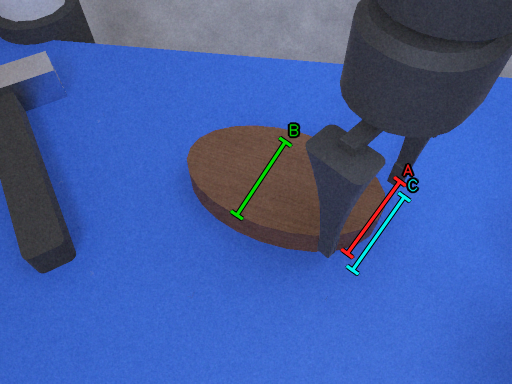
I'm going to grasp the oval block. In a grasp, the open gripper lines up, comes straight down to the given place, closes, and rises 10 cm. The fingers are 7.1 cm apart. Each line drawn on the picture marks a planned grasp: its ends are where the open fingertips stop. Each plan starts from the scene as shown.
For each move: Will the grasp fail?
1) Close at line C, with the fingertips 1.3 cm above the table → Yes.
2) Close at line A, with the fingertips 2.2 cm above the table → Yes.
